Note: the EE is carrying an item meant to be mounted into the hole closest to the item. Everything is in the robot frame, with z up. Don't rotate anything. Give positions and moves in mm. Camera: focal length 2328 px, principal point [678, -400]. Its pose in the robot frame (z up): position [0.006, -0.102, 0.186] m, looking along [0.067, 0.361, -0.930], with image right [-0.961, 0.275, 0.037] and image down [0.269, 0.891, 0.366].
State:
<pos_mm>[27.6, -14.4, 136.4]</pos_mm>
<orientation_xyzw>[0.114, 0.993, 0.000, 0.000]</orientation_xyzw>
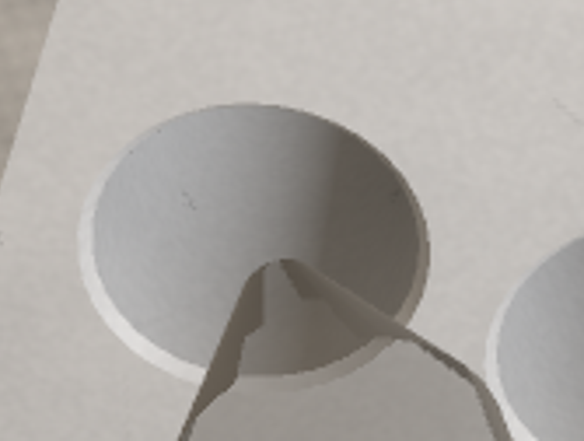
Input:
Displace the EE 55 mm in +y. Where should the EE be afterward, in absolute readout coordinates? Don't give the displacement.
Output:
[27.6, 40.6, 136.4]

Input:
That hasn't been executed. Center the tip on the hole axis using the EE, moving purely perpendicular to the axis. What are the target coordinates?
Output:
[29.9, -14.5, 136.4]
